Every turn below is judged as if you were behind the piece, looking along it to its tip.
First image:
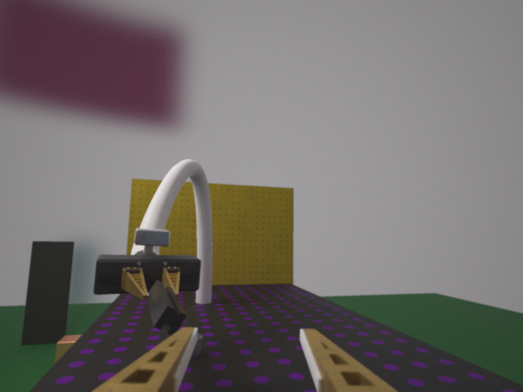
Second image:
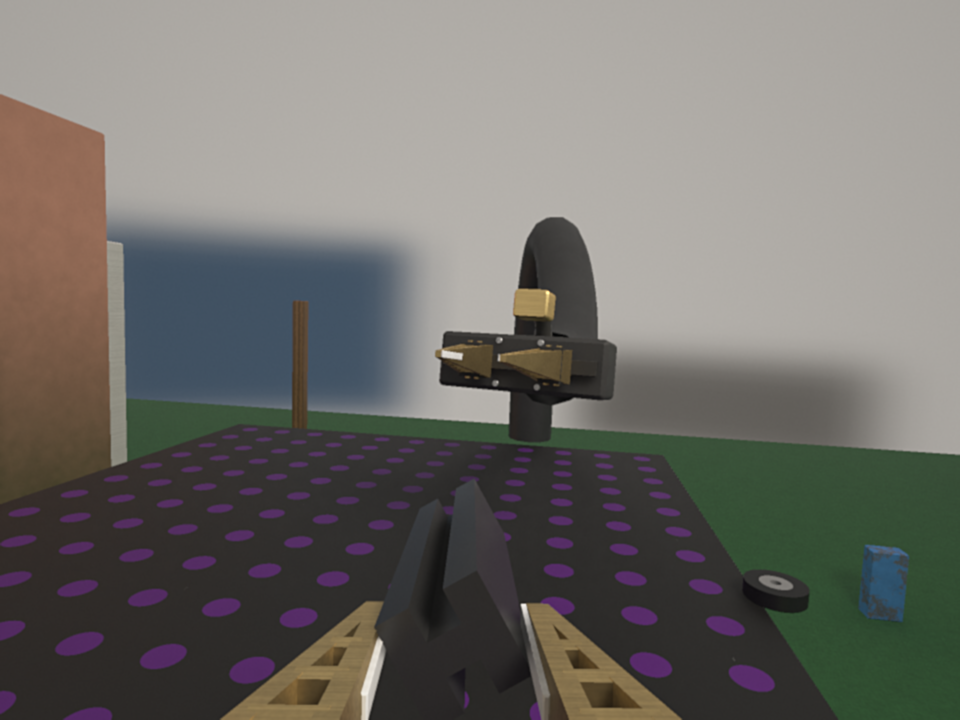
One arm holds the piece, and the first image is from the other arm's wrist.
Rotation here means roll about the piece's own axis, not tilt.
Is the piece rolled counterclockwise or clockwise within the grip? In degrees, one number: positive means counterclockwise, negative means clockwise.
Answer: 30

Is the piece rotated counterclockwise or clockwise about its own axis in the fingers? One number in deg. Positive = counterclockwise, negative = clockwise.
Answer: 30

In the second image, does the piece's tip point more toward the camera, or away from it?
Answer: Away
